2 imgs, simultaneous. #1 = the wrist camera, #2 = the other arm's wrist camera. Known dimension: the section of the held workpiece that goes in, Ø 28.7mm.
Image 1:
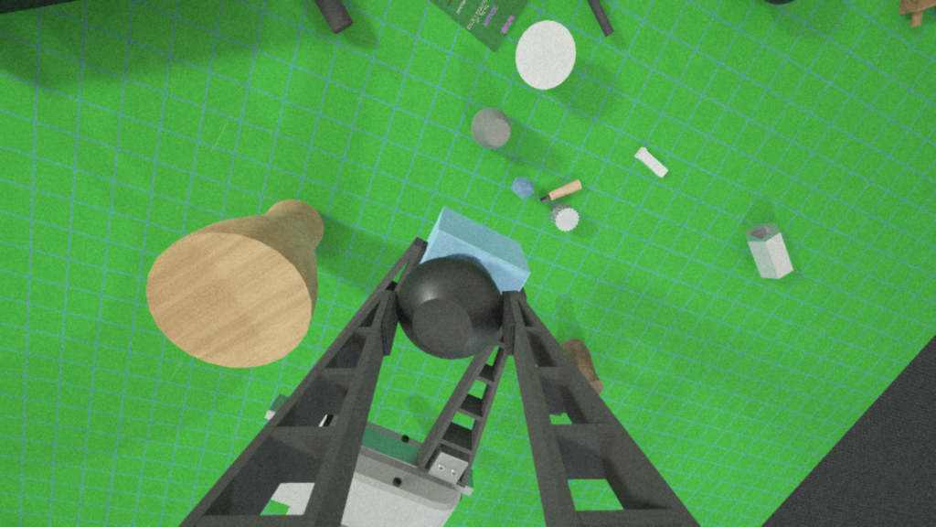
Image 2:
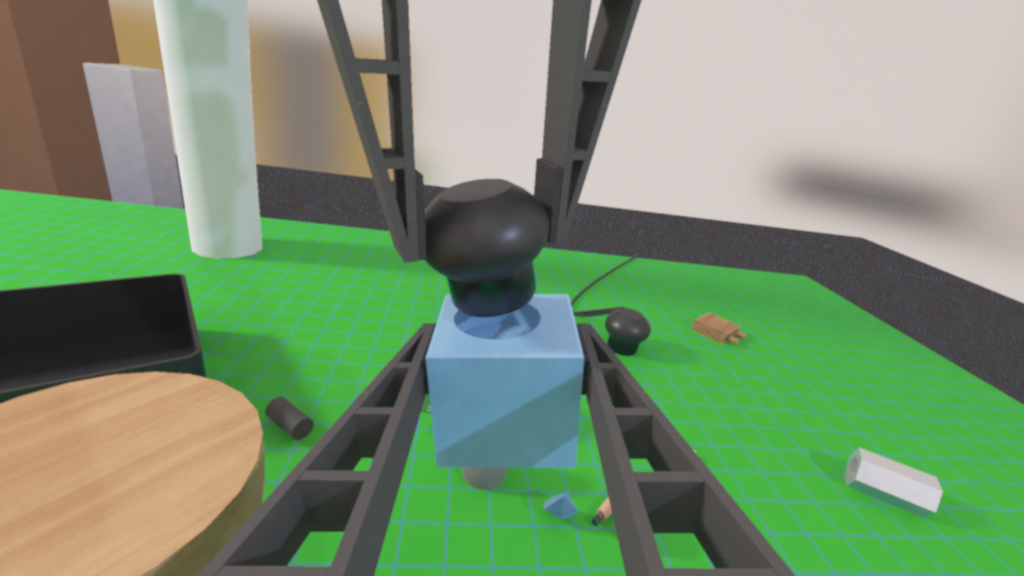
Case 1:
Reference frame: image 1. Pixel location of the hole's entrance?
(460, 283)

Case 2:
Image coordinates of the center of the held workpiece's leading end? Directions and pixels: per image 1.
(460, 284)

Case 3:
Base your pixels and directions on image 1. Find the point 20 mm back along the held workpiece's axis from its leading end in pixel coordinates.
(451, 304)

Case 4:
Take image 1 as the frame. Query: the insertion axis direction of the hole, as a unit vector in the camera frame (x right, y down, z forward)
[0.01, -0.35, 0.94]

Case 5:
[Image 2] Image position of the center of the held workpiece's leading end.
(494, 295)

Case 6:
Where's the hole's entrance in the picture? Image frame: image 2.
(497, 316)

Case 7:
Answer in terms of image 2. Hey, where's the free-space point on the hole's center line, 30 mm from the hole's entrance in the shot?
(495, 232)

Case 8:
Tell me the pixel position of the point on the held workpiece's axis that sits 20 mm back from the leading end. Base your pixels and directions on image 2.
(484, 240)

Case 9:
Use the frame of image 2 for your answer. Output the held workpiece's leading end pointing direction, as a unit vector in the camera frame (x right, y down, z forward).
[0.14, 0.87, 0.48]

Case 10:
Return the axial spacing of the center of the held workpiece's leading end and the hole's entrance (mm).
7 mm

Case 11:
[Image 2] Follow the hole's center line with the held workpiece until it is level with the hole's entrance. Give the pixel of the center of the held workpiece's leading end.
(494, 313)

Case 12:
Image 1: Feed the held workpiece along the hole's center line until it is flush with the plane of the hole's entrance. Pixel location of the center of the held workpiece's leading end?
(460, 278)

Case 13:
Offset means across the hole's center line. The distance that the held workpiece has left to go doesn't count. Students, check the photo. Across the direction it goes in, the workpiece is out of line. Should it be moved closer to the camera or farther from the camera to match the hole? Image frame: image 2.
Closer

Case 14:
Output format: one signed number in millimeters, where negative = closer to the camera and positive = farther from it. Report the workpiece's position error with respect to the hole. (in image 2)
3

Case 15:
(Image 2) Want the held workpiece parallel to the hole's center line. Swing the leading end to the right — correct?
No

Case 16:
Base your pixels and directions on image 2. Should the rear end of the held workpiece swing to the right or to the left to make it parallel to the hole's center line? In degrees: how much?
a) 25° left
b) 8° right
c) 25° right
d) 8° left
b

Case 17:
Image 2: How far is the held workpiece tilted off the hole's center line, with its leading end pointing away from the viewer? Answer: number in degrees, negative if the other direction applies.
4

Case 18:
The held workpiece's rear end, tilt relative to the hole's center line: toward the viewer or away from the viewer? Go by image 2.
Toward

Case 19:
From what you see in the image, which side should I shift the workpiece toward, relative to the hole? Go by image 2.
The right

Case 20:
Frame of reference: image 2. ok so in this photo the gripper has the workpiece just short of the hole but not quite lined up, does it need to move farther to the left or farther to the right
farther to the right

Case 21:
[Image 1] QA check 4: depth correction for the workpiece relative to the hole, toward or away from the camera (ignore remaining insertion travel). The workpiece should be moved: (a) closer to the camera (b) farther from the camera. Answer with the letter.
b

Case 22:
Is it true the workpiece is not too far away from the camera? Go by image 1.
Yes
